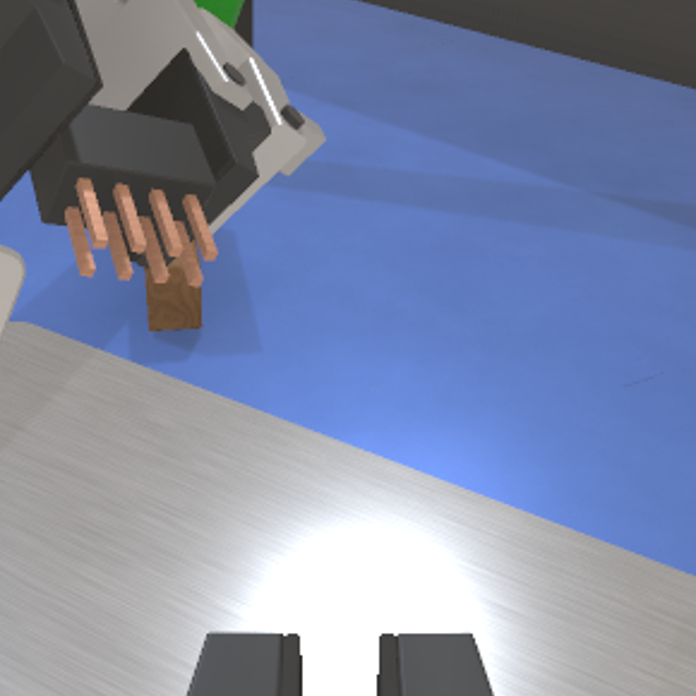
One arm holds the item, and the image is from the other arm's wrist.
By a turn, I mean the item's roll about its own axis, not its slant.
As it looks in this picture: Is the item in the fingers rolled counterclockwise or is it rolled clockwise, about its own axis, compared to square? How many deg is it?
Counterclockwise, 19 deg
